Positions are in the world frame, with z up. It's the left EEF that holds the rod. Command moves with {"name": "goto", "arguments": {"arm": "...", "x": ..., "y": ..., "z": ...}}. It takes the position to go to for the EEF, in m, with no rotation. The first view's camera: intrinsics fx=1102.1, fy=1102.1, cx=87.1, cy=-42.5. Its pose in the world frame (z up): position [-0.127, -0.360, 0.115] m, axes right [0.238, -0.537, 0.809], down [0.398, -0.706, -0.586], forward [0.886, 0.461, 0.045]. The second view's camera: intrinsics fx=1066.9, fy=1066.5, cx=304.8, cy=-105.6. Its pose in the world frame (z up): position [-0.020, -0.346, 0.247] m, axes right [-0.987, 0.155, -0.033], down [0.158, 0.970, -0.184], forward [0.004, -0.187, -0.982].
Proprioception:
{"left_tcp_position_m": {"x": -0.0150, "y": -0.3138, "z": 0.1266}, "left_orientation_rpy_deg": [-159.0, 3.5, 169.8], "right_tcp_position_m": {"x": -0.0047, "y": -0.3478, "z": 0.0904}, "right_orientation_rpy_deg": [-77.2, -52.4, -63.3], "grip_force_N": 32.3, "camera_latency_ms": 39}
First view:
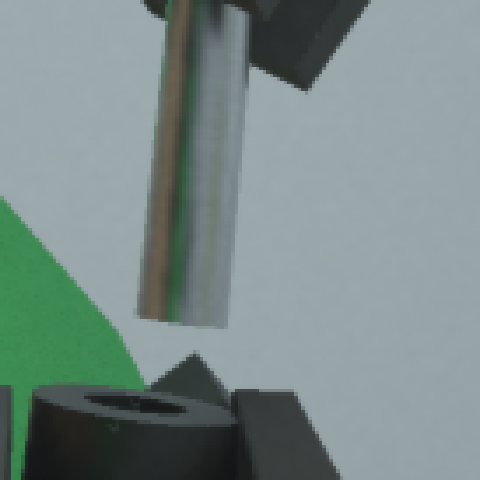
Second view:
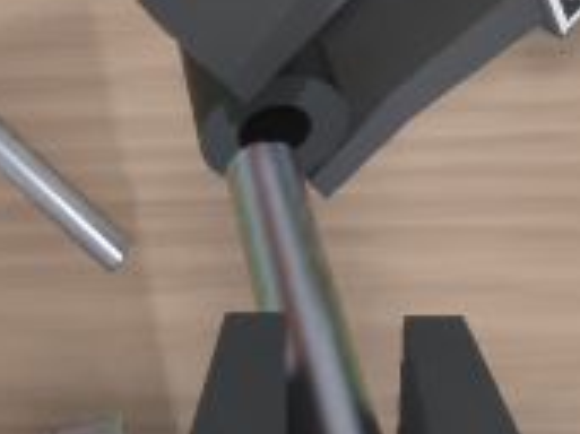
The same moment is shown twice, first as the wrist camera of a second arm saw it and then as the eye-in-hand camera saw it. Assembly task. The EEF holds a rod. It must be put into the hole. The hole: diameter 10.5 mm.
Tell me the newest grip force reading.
32.3 N
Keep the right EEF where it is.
{"name": "goto", "arguments": {"arm": "right", "x": -0.0047, "y": -0.3478, "z": 0.0904}}
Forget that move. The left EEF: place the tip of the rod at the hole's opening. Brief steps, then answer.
Now at {"x": -0.0150, "y": -0.3138, "z": 0.1266}
Move by {"x": -0.0018, "y": -0.0040, "z": -0.0082}
x: -0.0150 - 0.0018 = -0.0168
y: -0.3138 - 0.0040 = -0.3178
z: 0.1266 - 0.0082 = 0.1184
So: {"name": "goto", "arguments": {"arm": "left", "x": -0.0168, "y": -0.3178, "z": 0.1184}}
